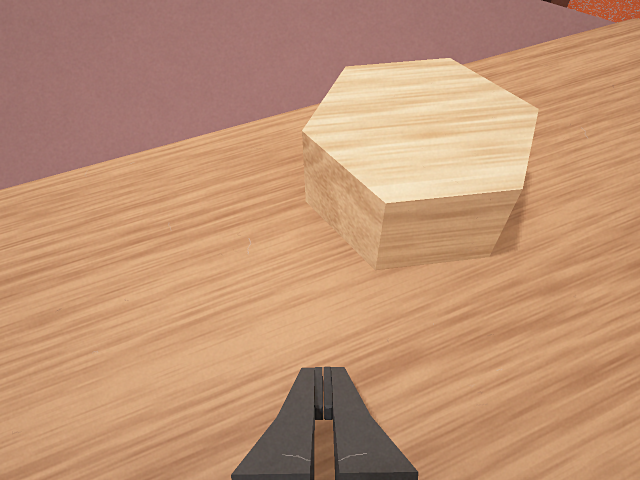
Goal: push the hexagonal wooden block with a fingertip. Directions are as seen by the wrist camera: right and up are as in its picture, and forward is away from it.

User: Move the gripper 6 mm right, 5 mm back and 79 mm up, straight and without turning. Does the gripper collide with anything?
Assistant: No.

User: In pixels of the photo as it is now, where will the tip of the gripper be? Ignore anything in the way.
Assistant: [347, 75]

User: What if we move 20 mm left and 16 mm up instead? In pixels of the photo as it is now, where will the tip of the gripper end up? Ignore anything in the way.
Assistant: [250, 312]
